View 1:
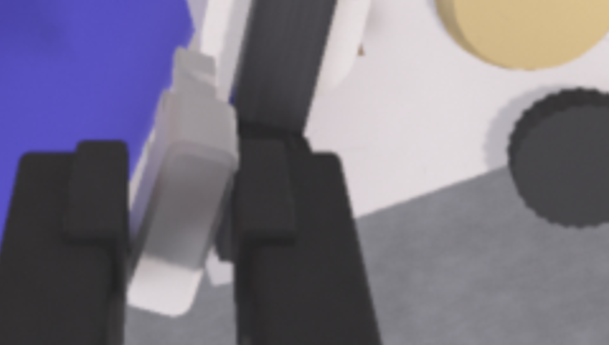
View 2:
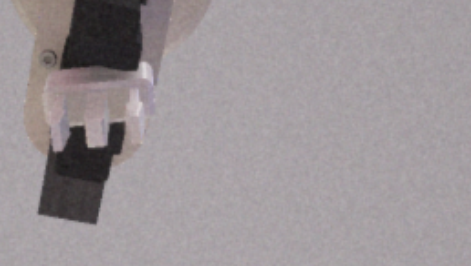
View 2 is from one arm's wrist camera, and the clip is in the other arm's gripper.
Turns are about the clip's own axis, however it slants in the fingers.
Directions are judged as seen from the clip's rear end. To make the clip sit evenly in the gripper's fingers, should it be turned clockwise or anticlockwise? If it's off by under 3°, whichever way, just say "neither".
Anticlockwise
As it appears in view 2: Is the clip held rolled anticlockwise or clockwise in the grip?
Anticlockwise
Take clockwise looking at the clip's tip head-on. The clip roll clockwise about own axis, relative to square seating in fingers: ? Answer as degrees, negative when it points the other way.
-17
